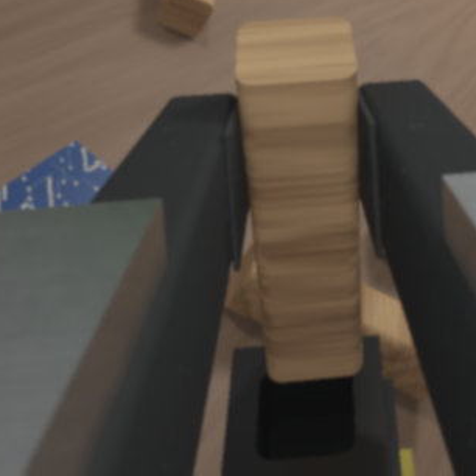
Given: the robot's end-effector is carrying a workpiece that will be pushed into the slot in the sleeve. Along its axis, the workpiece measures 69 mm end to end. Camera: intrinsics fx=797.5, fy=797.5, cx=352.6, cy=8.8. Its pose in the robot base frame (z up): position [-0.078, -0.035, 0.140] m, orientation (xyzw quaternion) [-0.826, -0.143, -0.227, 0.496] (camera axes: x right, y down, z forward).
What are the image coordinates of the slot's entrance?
[305, 409]

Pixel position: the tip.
[313, 337]

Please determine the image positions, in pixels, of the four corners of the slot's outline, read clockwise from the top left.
[260, 371], [352, 362], [356, 452], [254, 462]

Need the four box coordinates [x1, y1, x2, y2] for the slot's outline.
[254, 362, 356, 462]

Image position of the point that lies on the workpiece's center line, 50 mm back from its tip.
[300, 141]

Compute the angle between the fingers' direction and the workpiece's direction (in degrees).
65°

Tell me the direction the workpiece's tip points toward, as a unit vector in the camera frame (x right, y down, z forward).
[0.02, 0.87, 0.50]

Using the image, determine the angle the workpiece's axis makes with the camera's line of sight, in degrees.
38°

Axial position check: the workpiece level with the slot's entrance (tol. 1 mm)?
no

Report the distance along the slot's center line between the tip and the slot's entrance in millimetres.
10.2 mm

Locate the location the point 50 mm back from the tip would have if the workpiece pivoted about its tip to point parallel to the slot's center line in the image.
[281, 142]

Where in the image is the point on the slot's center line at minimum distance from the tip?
[299, 376]

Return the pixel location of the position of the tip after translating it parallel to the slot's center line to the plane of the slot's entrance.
[318, 370]

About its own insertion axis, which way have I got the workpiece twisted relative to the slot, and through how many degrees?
Counterclockwise, through 3 degrees.

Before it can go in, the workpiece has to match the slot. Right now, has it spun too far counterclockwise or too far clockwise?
counterclockwise

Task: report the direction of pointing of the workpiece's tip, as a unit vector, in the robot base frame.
[0.53, 0.03, -0.85]

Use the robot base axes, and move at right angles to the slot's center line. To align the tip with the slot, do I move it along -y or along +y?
-y

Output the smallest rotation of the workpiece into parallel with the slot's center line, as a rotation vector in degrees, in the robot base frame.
[0, -4, 0]

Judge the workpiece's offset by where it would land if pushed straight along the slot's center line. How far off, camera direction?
7.9 mm too far from the camera.

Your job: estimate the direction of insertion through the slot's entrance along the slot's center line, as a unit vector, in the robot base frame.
[0.58, 0.04, -0.81]

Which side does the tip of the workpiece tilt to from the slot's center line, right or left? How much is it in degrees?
left, 4°

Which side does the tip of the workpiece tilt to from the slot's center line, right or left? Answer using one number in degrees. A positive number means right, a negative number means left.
-4

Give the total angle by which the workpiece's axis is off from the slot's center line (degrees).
4°
